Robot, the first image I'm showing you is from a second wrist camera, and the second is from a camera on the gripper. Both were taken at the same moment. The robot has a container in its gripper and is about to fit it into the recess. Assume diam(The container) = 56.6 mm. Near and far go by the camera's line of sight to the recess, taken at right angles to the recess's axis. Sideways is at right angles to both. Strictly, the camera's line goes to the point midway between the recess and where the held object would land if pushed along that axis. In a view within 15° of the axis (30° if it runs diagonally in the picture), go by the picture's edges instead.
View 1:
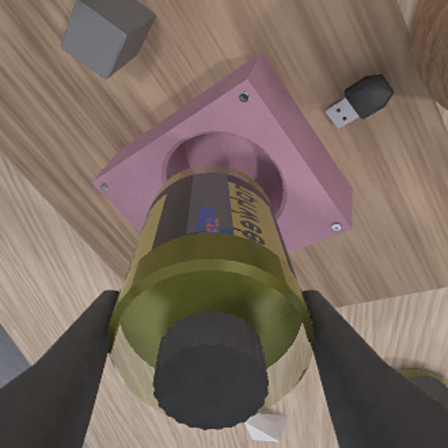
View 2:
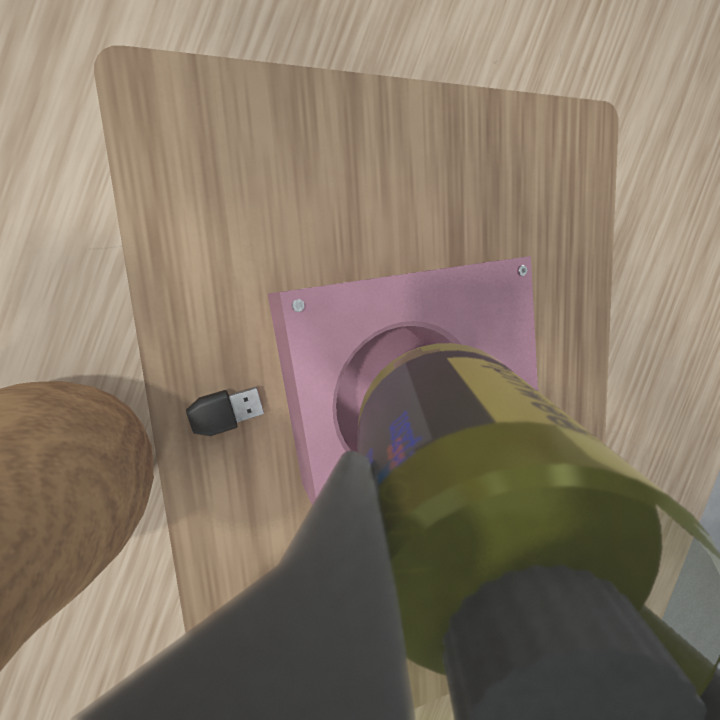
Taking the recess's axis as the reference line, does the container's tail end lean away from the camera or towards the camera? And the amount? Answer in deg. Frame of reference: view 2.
Towards, 15°

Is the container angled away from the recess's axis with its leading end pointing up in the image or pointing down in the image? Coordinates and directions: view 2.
Up

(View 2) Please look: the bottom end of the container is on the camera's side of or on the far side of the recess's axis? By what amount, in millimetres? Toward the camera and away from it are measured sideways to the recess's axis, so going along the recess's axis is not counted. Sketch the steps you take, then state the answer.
View 2: leading end at [441, 423], recess at [410, 401]
View 1: leading end at [210, 223], recess at [221, 189]
Let g be the gap along the axis, d the offset away from view 2's camera, and s the offset downward in view 2
s ≈ 1.5 mm
In view 2 it looks 12.7 mm out along the axis: 0.5 g + 0.86 d - 0.01 s = 12.7
In view 1 it looks 1.4 mm across the axis (right is positive): -0.95 d - 0.3 s = 1.4
Solving: g = 28.8 mm, d = -1.9 mm
Final answer: Camera's side, 1.9 mm

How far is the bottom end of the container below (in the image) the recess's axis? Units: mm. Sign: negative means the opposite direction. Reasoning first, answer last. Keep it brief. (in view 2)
Leading end at [441, 423], recess at [410, 401]
Gap along the axis ≈ 28.5 mm
Pushed straight in, it lands at [404, 403]
Its miss has a component of 3.6 px down in the image
Scale that way ≈ 2.46 px/mm
Offset = 3.6 / 2.46 = 1.5 mm
Final answer: 1.5

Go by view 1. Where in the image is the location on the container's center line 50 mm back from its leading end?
[210, 287]

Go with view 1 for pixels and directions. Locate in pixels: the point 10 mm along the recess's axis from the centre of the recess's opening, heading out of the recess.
[216, 201]

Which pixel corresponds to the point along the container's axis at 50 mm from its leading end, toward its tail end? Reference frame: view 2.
[482, 515]

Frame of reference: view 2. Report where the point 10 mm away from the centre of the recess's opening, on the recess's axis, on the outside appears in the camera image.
[421, 408]

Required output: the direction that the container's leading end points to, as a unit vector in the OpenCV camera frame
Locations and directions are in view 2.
[0.02, -0.25, 0.97]

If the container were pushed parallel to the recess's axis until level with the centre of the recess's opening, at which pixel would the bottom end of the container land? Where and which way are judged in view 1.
[225, 187]
